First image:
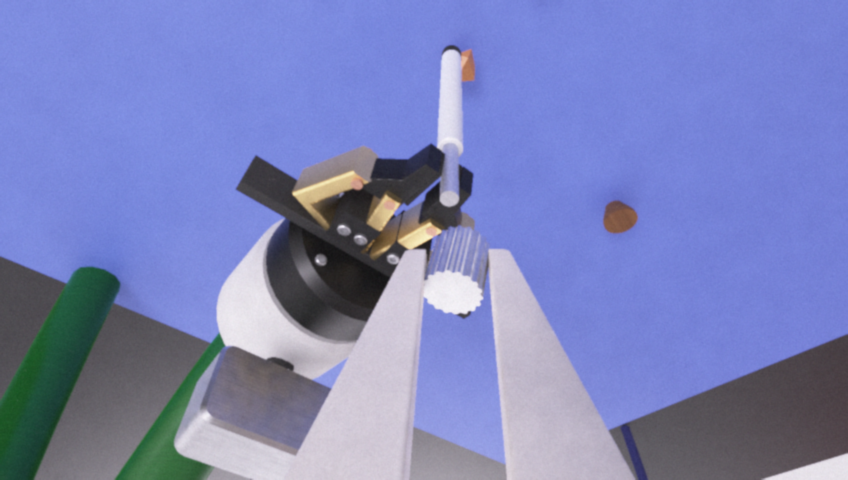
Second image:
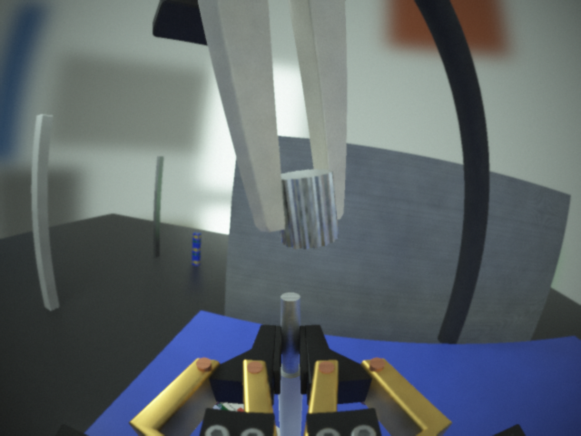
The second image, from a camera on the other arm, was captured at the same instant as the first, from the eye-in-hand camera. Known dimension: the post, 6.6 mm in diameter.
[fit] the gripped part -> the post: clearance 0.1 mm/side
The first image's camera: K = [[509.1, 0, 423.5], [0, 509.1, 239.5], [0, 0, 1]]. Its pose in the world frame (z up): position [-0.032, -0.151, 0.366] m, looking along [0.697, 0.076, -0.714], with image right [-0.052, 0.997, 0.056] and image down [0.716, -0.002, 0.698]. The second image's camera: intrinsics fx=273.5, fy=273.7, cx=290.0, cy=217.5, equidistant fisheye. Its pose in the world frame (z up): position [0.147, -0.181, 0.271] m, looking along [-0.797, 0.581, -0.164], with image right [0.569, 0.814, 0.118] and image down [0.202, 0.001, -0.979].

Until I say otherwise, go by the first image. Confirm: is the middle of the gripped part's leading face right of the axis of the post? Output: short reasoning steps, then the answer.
Leading end at (462, 247), post at (449, 198)
Gap along the axis ≈ 20.8 mm
Pushed straight on, it lands at (462, 208)
Its miss has a component of 12.7 px right
Scale that way ≈ 2.88 px/mm
Offset = 12.7 / 2.88 = 4.4 mm
Final answer: Yes

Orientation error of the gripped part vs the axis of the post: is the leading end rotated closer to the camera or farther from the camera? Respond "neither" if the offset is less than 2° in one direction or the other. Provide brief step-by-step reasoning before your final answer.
If it were straight, the gripped part would be seen about 42° from end-on
It's seen about 42° from end-on
Its rear end leans 42 - 42 = 0°
Final answer: neither

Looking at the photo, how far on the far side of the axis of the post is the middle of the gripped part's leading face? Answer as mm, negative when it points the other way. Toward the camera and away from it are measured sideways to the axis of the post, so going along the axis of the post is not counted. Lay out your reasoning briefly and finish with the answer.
The first image: leading end at (462, 247), post at (449, 198)
The second image: leading end at (309, 237), post at (290, 296)
Let g be the gap along the axis, d the offset away from the first image's camera, and s the offset to the right in the first image
s ≈ 4.4 mm
In the first image it looks 15.6 mm out along the axis: 0.59 g + 0.81 d - 0.02 s = 15.6
In the second image it looks 18.4 mm out along the axis: 0.89 g - 0.34 d + 0.29 s = 18.4
Solving: g = 20.8 mm, d = 4.2 mm
Final answer: +4.2

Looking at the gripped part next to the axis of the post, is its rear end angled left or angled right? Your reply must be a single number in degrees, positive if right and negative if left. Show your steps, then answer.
Leading end at (462, 247)
20 mm back along its center line: (452, 292)
If it were straight, that would be at (463, 293)
The difference has a component of 11.5 px left
At about 3.45 px/mm, that's 11.5 / 3.45 = 3.3 mm
Its rear end leans asin(3.3 / 20) = 9° that way, so its leading end points right
Final answer: -9

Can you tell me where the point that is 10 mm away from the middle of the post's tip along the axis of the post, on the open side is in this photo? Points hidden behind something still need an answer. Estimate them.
(449, 216)

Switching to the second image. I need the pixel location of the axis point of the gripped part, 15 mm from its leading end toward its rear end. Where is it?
(304, 190)

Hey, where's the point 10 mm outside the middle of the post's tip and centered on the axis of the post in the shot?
(290, 269)

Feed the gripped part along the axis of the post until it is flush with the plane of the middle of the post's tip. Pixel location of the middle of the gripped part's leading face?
(308, 297)
